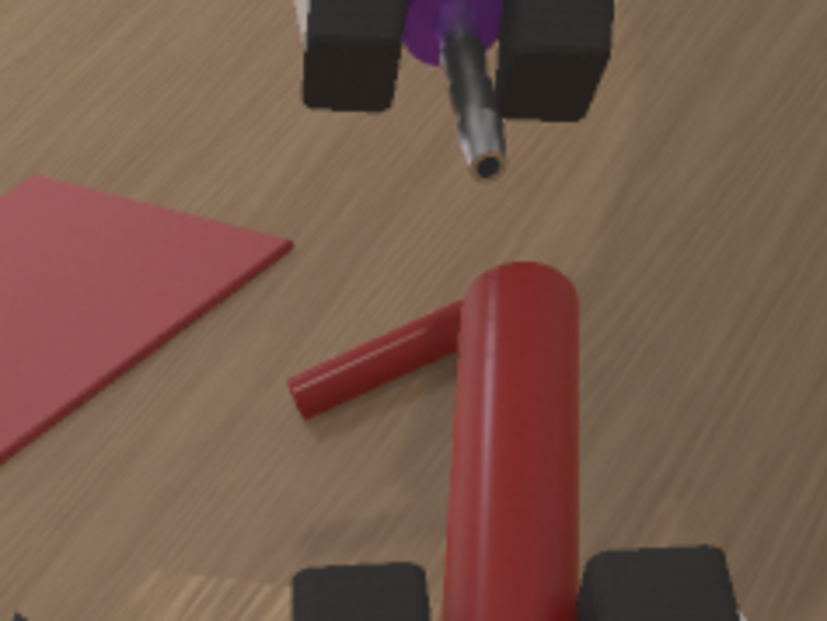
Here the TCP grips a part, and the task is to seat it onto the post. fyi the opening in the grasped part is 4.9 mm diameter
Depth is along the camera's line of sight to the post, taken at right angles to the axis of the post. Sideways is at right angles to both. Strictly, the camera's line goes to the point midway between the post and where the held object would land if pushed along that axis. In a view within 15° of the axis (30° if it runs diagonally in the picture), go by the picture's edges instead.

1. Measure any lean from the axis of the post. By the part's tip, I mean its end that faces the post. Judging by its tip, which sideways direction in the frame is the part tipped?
Right

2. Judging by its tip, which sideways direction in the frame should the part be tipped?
Left
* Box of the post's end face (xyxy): [469, 150, 507, 183]
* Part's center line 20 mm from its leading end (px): (514, 470)
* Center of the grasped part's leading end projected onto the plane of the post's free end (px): (488, 168)
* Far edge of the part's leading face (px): (529, 348)
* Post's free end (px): (488, 167)
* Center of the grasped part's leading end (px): (519, 305)
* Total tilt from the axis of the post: 9.3°
